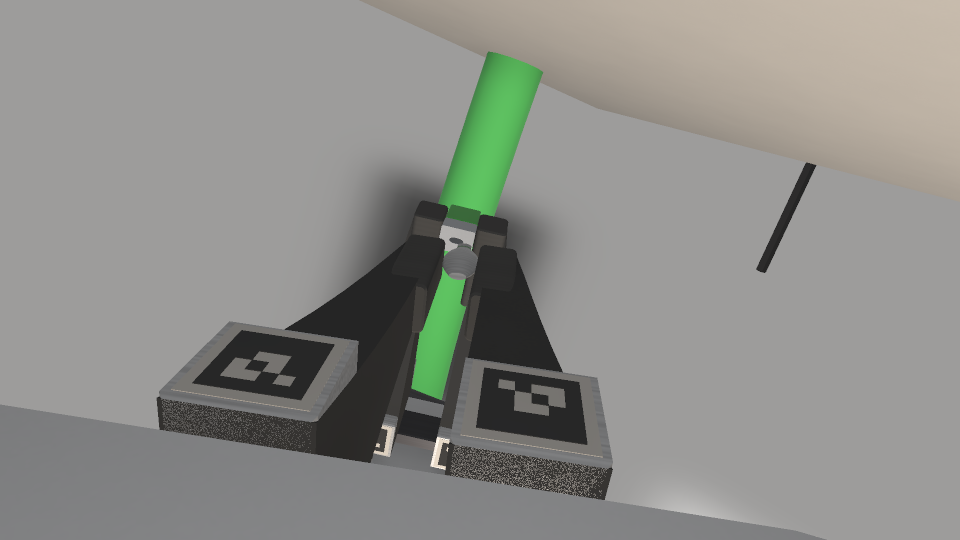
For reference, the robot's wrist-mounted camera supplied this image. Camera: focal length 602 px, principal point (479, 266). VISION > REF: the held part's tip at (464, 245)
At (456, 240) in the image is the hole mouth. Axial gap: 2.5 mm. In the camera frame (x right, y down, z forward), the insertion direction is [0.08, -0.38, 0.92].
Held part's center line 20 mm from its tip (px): (461, 258)
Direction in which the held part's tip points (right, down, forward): [0.02, -0.21, 0.98]
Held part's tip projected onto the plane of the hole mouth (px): (465, 243)
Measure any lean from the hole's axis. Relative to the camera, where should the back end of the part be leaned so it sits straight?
Away from the camera
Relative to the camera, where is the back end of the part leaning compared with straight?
Toward the camera
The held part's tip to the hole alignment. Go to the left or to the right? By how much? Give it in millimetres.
3.0 mm left
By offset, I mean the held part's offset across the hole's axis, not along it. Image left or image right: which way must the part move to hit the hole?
Image left
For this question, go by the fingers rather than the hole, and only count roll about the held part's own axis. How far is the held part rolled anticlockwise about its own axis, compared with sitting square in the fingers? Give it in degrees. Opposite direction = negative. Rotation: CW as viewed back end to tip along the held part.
0
